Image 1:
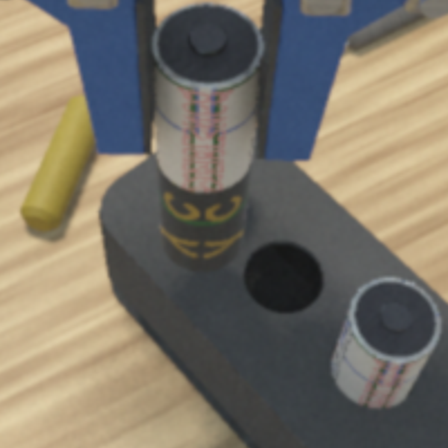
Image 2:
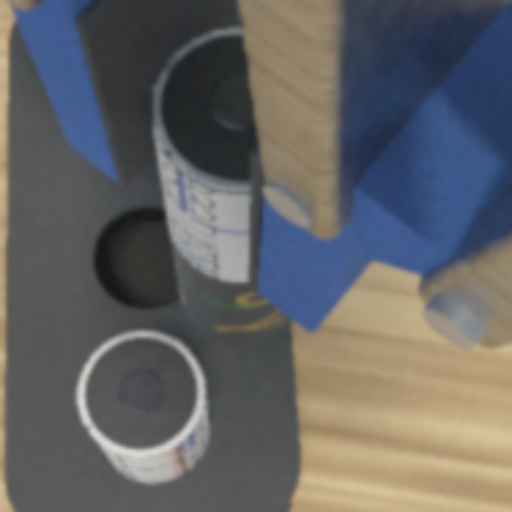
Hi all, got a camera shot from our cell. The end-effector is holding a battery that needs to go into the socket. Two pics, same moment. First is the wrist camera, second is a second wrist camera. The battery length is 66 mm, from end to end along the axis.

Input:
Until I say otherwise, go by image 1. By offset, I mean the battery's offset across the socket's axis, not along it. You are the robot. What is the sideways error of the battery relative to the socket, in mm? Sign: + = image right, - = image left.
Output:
-19.5 mm

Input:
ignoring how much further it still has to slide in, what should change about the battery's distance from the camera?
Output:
make it farther

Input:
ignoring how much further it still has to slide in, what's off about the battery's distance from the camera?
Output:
it's too close
